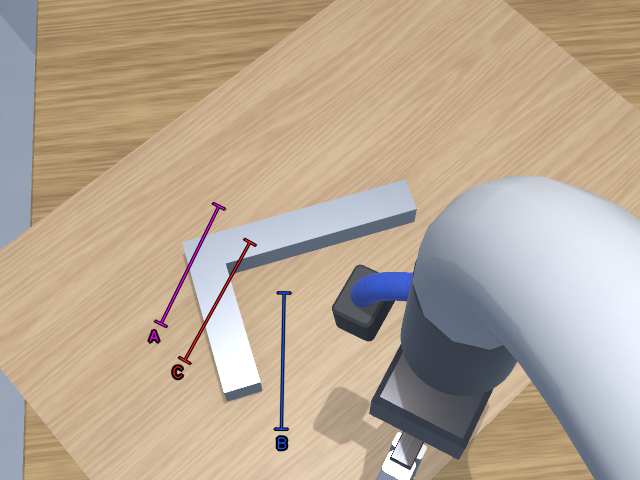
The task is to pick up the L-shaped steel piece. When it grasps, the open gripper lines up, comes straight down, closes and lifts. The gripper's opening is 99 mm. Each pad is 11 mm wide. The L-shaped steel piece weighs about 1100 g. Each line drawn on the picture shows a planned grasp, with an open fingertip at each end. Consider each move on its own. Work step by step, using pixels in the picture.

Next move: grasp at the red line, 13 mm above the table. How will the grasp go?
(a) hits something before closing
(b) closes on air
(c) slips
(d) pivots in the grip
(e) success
Open fingertips: (184, 360) and (249, 242)
Way in: a finger hits the L-shaped steel piece at (243, 233).
Answer: a

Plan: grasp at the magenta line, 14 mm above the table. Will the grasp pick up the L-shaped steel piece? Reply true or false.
Open fingertips: (161, 323) and (218, 206)
Way in: clear.
The fingers overlap it by 8 mm from their tips.
They meet a corner or a slope.
That's too steep for friction to hold.
Answer: false
